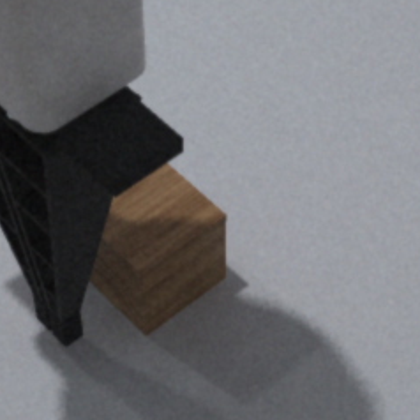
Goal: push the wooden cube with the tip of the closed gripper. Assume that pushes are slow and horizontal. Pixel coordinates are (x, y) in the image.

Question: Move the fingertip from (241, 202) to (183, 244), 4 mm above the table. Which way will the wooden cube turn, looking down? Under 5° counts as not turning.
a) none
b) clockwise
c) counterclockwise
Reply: a

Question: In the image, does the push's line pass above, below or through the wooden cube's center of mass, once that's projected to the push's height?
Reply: Through it

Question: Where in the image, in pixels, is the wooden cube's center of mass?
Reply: (150, 244)
